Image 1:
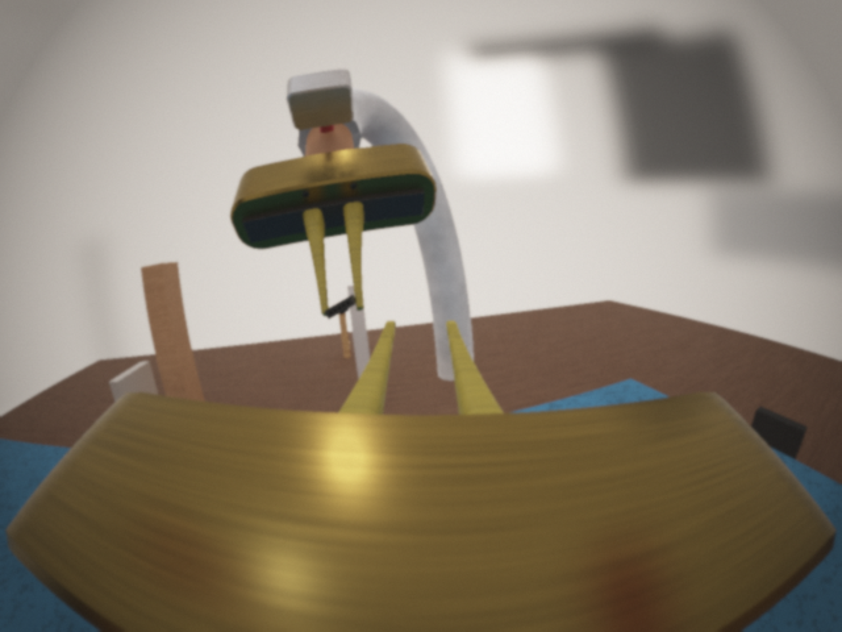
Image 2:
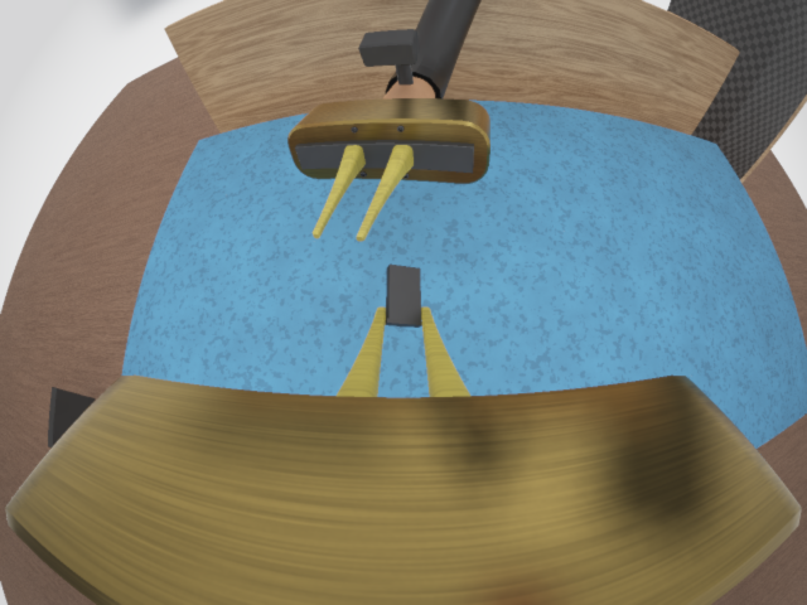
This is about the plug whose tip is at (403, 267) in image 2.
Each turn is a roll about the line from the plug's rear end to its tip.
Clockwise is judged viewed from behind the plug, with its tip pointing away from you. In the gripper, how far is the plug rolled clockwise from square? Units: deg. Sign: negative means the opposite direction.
19.7

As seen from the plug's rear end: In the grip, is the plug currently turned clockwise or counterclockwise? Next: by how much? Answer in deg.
Clockwise, 19.7 deg

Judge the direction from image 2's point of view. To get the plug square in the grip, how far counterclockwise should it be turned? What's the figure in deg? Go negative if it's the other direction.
19.7

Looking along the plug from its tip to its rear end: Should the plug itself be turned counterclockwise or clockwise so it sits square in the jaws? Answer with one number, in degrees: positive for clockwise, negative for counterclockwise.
19.7
